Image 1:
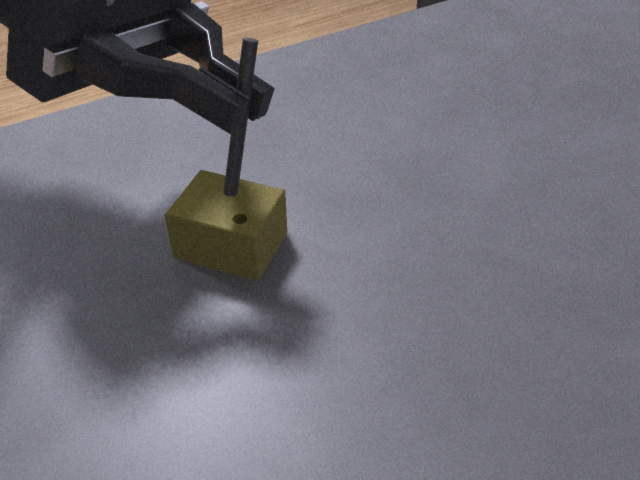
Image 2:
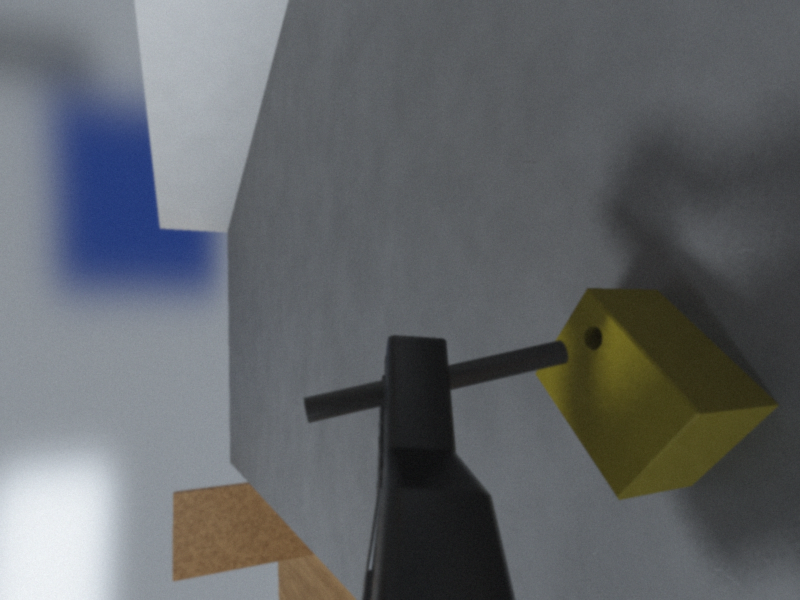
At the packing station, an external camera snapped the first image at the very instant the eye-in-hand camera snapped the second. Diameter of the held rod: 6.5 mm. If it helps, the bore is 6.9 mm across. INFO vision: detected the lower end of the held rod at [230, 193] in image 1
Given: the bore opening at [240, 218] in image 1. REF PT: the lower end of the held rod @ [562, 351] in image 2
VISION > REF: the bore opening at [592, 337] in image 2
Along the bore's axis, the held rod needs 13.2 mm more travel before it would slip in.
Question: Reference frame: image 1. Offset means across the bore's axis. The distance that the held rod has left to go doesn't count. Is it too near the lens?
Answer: No
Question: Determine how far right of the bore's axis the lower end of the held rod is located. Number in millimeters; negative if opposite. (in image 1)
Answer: -3
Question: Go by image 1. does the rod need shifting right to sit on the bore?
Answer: yes
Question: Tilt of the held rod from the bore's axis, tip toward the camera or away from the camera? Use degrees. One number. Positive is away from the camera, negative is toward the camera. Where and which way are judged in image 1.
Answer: -14.8
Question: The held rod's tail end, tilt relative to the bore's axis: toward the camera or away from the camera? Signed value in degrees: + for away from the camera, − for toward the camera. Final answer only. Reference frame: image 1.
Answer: 14.8
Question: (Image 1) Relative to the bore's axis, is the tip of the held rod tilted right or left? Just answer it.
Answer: Left
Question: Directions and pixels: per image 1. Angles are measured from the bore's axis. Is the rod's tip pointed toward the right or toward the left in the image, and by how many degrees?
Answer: Toward the left, 12.8°
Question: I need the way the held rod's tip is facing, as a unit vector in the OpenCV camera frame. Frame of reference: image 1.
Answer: [-0.17, 0.88, 0.45]
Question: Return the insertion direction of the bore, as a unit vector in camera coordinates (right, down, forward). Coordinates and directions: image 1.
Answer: [0.01, 0.72, 0.69]
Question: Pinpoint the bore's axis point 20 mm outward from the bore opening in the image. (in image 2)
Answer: [535, 339]
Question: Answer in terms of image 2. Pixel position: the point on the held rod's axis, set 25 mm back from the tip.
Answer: [474, 371]
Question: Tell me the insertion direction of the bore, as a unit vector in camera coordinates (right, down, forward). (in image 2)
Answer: [0.92, 0.00, 0.40]
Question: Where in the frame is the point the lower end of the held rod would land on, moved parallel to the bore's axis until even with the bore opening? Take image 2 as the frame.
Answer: [599, 350]
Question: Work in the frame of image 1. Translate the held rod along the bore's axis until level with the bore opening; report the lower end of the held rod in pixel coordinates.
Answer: [233, 215]
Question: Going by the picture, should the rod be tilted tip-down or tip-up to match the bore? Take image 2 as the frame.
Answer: tip-down
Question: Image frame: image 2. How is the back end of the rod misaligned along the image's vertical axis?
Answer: Tilted down
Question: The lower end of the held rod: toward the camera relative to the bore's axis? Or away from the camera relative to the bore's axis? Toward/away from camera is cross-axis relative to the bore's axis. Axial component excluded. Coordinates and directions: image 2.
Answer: Toward
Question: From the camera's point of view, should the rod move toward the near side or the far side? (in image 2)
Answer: Toward the far side.
